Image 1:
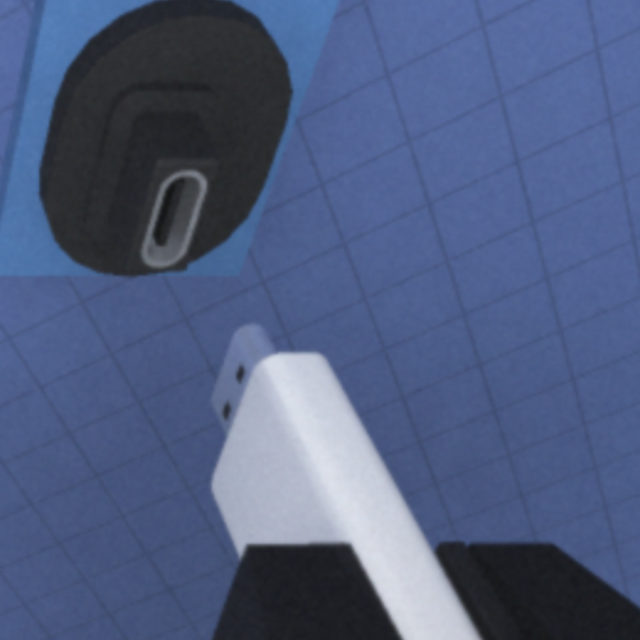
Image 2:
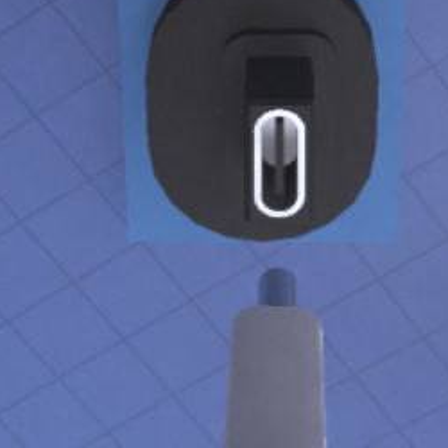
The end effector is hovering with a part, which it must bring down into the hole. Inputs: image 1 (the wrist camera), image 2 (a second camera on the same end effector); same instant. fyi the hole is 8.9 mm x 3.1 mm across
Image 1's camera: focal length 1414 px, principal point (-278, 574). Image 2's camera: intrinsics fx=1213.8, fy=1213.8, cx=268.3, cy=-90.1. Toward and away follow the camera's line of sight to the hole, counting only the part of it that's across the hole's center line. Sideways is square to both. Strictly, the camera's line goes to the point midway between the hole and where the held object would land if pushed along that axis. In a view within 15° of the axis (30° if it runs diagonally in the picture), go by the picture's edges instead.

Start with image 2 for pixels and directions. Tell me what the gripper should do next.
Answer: It's lined up and straight, so push it straight in.
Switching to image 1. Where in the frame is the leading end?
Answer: (236, 365)
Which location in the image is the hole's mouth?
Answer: (173, 220)
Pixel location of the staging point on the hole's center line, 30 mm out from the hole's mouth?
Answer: (275, 458)
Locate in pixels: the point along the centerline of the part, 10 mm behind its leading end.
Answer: (277, 450)
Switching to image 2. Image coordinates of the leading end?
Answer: (277, 317)
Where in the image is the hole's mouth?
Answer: (279, 164)
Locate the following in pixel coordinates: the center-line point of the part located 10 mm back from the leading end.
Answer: (275, 433)
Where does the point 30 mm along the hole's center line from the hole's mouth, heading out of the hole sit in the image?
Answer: (280, 439)
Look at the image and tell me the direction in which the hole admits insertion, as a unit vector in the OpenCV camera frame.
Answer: [0.01, -0.33, 0.94]
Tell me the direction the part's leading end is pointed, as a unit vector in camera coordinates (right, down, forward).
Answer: [0.02, -0.36, 0.93]
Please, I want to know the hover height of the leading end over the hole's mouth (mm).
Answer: 19.4
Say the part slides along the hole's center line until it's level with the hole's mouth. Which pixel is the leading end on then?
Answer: (277, 162)
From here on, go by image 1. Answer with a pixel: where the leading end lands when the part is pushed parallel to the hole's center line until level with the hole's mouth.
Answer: (174, 221)
